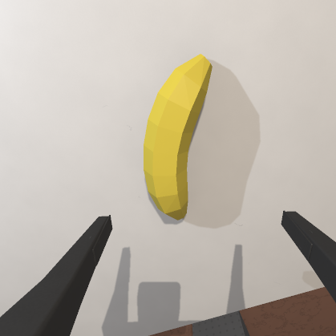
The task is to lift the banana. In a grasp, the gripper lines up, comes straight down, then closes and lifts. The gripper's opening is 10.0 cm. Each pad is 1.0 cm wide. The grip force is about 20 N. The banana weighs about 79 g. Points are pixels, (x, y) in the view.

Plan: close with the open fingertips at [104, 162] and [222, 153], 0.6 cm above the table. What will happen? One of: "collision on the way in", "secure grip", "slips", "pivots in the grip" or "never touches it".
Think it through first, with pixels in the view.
Way in: clear.
The fingers overlap it by 2.5 cm from their tips.
Width at the pads: 3.6 cm
Once gripped, the pads press on it about 10° from head-on.
Weight: about 79 g
Center of mass: [172, 148], 1.1 cm horizontally from the middle of where it's gripped
The pads can hold that.
Answer: secure grip
